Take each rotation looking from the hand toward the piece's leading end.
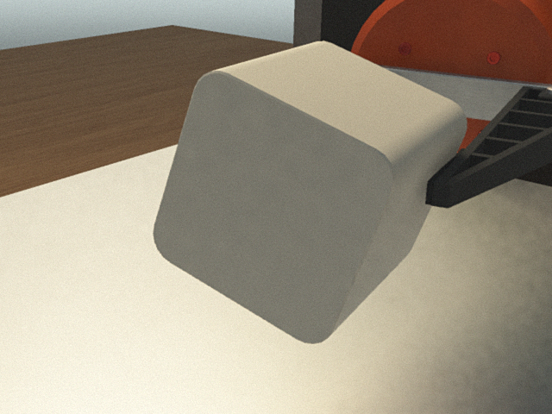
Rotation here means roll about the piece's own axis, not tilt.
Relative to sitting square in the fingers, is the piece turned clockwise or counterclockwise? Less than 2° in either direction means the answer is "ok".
Counterclockwise
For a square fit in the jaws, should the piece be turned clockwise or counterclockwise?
Clockwise
